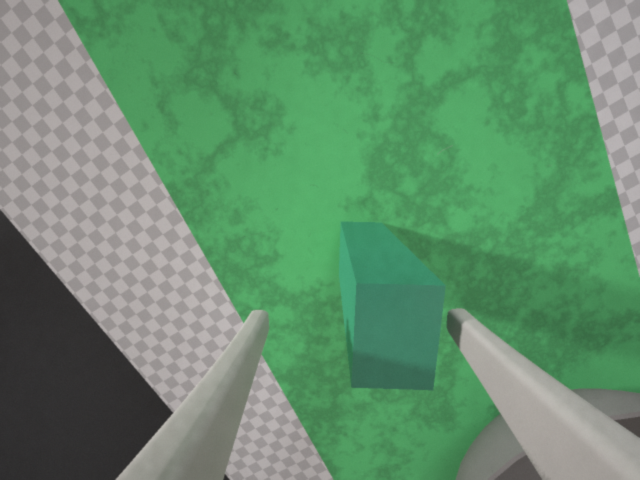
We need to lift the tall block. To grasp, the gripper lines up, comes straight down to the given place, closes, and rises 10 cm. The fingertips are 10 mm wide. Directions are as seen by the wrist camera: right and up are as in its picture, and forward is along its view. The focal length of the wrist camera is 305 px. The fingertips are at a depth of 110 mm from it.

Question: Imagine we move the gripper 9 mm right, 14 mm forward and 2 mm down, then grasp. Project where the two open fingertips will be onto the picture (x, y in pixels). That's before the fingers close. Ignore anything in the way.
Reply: (296, 316) and (455, 315)

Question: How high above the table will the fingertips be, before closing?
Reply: 83 mm

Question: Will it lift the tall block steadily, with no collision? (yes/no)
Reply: yes
